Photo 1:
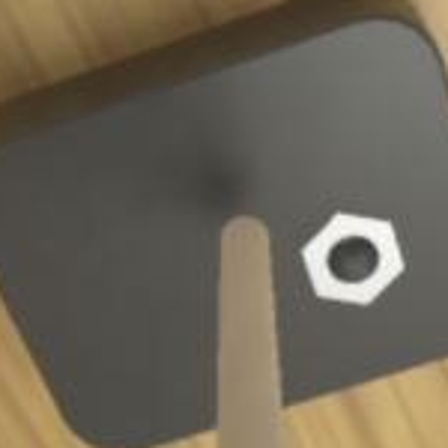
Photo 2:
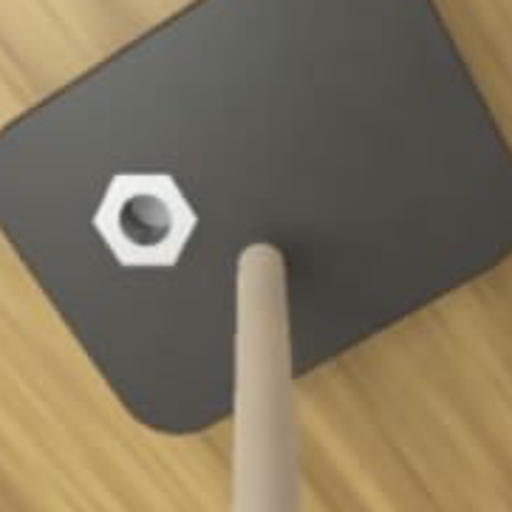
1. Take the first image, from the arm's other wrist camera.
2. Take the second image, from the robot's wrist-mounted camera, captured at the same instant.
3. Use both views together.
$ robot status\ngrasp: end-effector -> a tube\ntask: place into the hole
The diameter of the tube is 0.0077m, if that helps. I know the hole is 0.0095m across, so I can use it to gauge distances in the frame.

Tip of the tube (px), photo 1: (244, 238)
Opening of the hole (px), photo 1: (353, 259)
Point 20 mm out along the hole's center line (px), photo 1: (366, 313)
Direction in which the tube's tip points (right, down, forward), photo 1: [-0.03, -0.45, 0.89]
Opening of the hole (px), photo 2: (145, 220)
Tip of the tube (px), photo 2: (261, 265)
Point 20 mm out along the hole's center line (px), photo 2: (129, 246)
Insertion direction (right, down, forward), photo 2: [0.01, -0.39, 0.92]
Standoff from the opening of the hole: 12 mm
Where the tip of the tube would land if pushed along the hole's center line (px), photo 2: (263, 249)
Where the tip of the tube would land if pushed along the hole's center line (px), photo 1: (242, 210)

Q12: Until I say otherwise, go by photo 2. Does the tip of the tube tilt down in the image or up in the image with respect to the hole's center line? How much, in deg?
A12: Up, 5 degrees

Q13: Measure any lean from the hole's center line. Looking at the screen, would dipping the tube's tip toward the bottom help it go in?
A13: Yes

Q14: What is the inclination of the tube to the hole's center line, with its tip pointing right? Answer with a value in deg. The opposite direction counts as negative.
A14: -3

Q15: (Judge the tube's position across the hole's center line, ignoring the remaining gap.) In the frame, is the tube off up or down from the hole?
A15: down

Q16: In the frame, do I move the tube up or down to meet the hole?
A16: up

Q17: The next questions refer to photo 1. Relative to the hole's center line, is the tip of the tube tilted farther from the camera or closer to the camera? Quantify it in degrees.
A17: Farther, 6 degrees
